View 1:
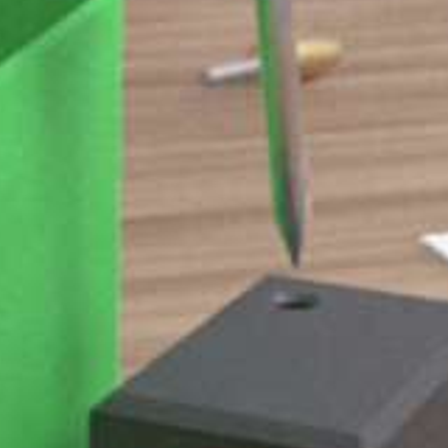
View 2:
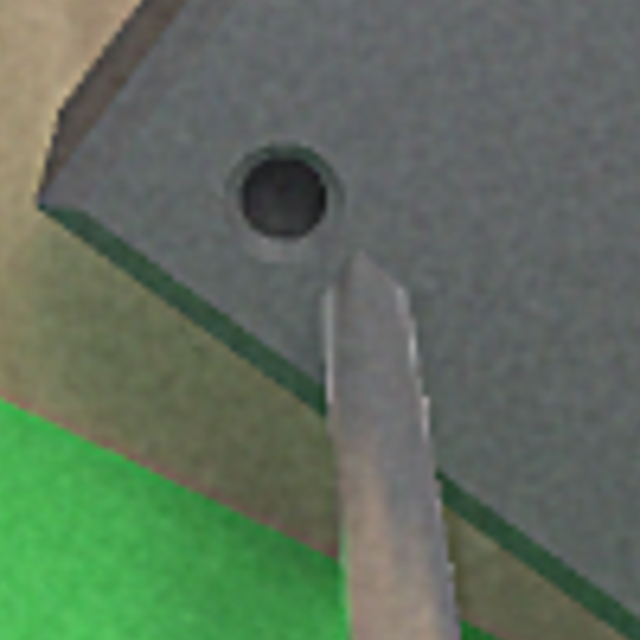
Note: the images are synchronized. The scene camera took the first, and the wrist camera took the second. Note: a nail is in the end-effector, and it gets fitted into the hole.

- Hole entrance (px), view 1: (293, 300)
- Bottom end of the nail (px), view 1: (296, 266)
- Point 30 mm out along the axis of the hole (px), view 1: (302, 60)
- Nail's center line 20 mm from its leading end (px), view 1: (282, 105)
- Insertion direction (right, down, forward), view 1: [-0.02, 0.95, 0.33]
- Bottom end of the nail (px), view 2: (359, 255)
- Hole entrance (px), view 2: (283, 203)
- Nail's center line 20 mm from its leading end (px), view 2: (381, 448)
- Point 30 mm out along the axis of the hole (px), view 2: (296, 410)
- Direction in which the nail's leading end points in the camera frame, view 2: [0.03, -0.20, 0.98]
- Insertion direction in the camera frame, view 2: [0.04, -0.08, 1.00]
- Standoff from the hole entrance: 5.7 mm
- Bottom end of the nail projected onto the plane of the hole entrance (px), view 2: (354, 222)
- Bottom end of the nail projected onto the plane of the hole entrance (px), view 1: (294, 311)

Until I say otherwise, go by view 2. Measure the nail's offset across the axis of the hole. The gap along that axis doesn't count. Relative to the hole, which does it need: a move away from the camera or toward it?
toward

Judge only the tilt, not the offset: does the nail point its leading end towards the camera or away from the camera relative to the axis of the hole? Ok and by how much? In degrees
6.9 deg towards

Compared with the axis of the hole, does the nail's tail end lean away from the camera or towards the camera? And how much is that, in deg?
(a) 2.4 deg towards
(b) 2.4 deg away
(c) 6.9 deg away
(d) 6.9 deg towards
c
